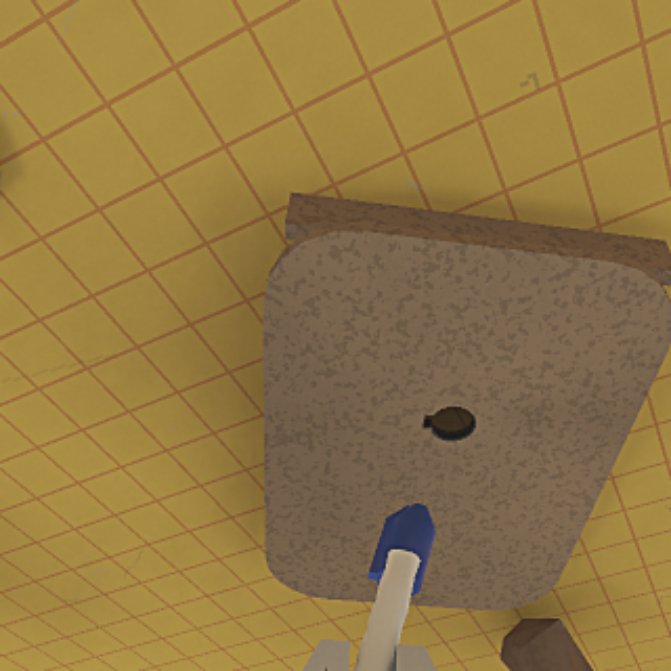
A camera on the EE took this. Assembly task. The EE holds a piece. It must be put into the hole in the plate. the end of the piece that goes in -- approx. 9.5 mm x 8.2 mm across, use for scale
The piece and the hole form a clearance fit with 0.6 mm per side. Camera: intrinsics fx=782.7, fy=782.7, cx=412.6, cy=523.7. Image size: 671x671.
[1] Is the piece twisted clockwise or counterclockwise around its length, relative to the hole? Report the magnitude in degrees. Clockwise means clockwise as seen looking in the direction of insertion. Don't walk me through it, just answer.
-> 1° counterclockwise
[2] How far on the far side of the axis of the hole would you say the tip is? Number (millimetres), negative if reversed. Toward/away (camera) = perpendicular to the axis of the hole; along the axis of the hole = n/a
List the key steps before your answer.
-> Tip at (419, 509), hole at (452, 424)
Gap along the axis ≈ 27.5 mm
Pushed straight in, it lands at (417, 411)
Its miss has a component of 14.4 px toward the camera
Scale that way ≈ 3.53 px/mm
Offset = 14.4 / 3.53 = 4.1 mm
=> -4.1
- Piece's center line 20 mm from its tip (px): (393, 597)
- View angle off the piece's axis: 52°
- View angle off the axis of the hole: 43°
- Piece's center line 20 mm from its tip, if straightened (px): (421, 597)
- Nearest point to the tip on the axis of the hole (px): (458, 522)
